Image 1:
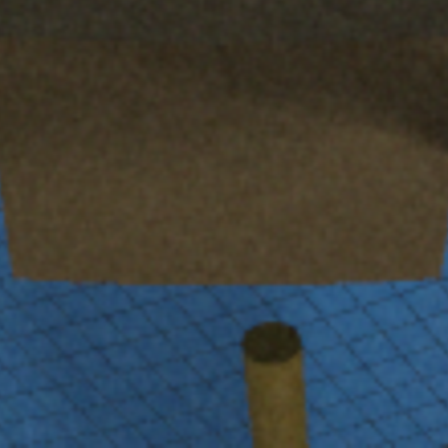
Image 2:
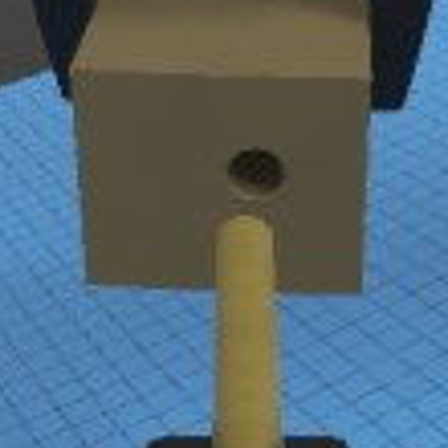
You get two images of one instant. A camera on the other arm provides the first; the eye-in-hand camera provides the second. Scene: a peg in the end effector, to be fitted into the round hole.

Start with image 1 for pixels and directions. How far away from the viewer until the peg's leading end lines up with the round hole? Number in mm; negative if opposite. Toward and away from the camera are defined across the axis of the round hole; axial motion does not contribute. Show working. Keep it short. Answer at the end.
Image 1: tip at (271, 342), round hole at (273, 178)
Image 2: tip at (244, 238), round hole at (255, 174)
Let g be the gap along the axis, d the offset away from image 1's camera, and s the offset to the right in image 1
s ≈ 0.3 mm
In image 1 it looks 18.3 mm out along the axis: 0.72 g - 0.7 d = 18.3
In image 2 it looks 7.4 mm out along the axis: 0.53 g + 0.84 d - 0.12 s = 7.4
Solving: g = 21.1 mm, d = -4.5 mm
Answer: 4.5
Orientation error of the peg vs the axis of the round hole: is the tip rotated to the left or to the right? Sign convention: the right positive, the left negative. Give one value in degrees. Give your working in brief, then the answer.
Tip at (271, 342)
10 mm back along its center line: (276, 395)
If it were straight, that would be at (269, 395)
The difference has a component of 6.6 px to the right
At about 9.31 px/mm, that's 6.6 / 9.31 = 0.7 mm
Its tail end leans asin(0.7 / 10) = 4° that way, so its tip points to the left
Answer: -4
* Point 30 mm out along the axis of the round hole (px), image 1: (267, 359)
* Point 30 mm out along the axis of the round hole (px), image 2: (238, 317)
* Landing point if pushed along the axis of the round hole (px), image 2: (256, 145)
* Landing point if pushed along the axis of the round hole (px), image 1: (275, 209)
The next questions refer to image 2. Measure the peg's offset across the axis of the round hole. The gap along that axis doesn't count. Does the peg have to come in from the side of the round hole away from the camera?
No
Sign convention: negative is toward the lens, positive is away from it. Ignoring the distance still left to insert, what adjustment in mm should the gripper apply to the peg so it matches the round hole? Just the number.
4.4
